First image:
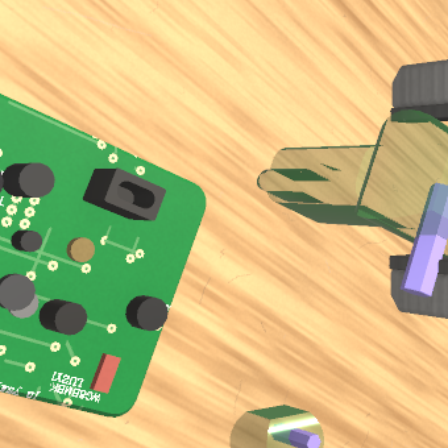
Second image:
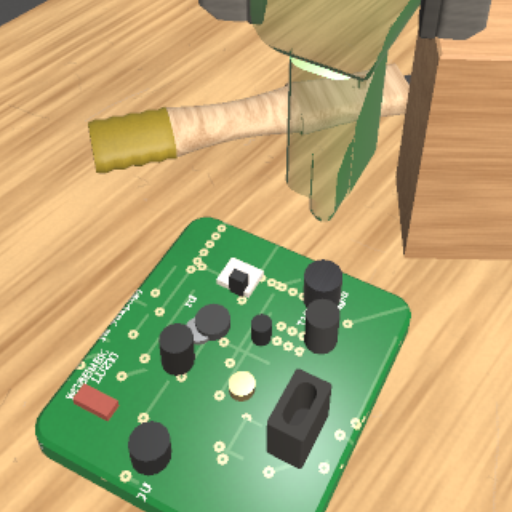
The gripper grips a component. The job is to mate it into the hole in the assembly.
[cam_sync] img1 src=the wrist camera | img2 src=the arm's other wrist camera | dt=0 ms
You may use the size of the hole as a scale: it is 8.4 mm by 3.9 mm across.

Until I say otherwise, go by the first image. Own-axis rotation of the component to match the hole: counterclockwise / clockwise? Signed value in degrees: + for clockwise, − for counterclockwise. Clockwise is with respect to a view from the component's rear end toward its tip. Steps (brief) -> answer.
Across its tip, its midline runs from (268, 193) to (274, 178)
Matched to the hole, that would run from (268, 193) to (274, 178)
So it's rolled about 0°
Final answer: 0
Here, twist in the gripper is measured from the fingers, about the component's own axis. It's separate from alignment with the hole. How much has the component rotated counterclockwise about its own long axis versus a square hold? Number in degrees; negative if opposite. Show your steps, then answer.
Across its tip, its midline runs from (268, 193) to (274, 178)
Square in the fingers, that would run from (271, 193) to (271, 177)
So it's rolled about 22° clockwise
Final answer: -22
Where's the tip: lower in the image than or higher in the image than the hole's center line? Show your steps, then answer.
Tip at (271, 185), hole at (136, 195)
Gap along the axis ≈ 49.1 mm
Pushed straight in, it lands at (127, 184)
Its miss has a component of 10.3 px up in the image
Scale that way ≈ 5.01 px/mm
Offset = 10.3 / 5.01 = 2.1 mm
Final answer: higher
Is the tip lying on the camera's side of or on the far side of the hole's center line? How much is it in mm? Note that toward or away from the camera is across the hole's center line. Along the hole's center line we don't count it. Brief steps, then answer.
The first image: tip at (271, 185), hole at (136, 195)
The second image: tip at (328, 206), hole at (300, 403)
Let g be the gap along the axis, d the offset away from the first image's camera, and s the offset downward in the first image
s ≈ -2.1 mm
In the first image it looks 20.5 mm out along the axis: 0.45 g + 0.89 d + 0.01 s = 20.5
In the second image it looks 25.4 mm out along the axis: 0.48 g - 0.88 d + 0.03 s = 25.4
Solving: g = 49.5 mm, d = -2.0 mm
Final answer: camera's side, 2.0 mm
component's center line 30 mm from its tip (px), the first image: (399, 187)
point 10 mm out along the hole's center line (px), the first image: (161, 195)
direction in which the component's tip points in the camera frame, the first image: [-0.72, -0.01, 0.70]
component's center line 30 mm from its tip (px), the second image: (341, 35)
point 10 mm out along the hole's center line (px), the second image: (302, 371)
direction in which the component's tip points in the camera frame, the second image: [-0.06, 0.78, 0.62]
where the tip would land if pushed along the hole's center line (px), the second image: (312, 393)
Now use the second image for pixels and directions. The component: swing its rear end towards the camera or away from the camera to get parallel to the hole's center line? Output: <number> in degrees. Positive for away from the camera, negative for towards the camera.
0
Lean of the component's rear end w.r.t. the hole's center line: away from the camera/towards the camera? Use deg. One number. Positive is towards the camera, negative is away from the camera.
0
